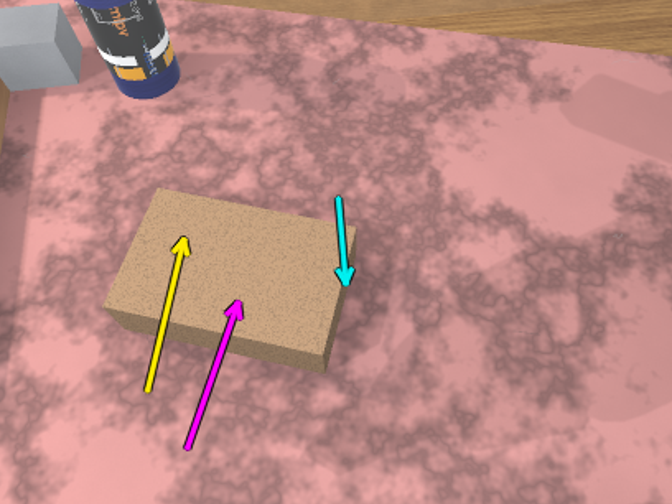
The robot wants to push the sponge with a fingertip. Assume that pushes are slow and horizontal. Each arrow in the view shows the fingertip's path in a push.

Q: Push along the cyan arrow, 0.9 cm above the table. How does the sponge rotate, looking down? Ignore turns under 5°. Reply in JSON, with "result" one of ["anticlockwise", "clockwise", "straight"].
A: {"result": "clockwise"}
